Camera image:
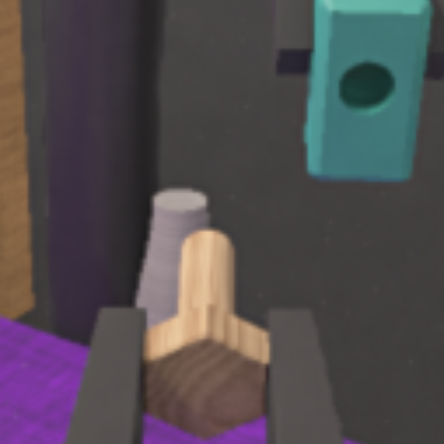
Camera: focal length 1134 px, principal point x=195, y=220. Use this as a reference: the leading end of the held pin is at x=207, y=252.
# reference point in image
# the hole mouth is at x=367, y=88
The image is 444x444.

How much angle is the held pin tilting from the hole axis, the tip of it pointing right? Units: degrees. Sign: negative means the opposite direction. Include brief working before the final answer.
Tip at x=207, y=252
30 mm back along its center line: x=205, y=374
If it were straight, that would be at x=196, y=374
The difference has a component of 9.1 px right
At about 7.3 px/mm, that's 9.1 / 7.3 = 1.2 mm
Its back end leans asin(1.2 / 30) = 2° that way, so its tip points left
=> -2
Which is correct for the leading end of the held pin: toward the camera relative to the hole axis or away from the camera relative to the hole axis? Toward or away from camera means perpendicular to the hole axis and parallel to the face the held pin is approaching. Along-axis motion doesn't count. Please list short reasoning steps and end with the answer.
Tip at x=207, y=252, hole at x=367, y=88
Gap along the axis ≈ 29.1 mm
Pushed straight in, it lands at x=215, y=163
Its miss has a component of 70.3 px away from the camera
Scale that way ≈ 5.05 px/mm
Offset = 70.3 / 5.05 = 13.9 mm
=> away
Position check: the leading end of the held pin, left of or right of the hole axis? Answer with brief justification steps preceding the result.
Tip at x=207, y=252, hole at x=367, y=88
Gap along the axis ≈ 29.1 mm
Pushed straight in, it lands at x=215, y=163
Its miss has a component of 153.1 px left
Scale that way ≈ 5.69 px/mm
Offset = 153.1 / 5.69 = 26.9 mm
=> left
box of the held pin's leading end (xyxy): [181, 230, 233, 274]
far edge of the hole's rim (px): x=366, y=113
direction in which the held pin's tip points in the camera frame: [0.02, -0.53, 0.85]
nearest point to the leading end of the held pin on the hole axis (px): x=380, y=171
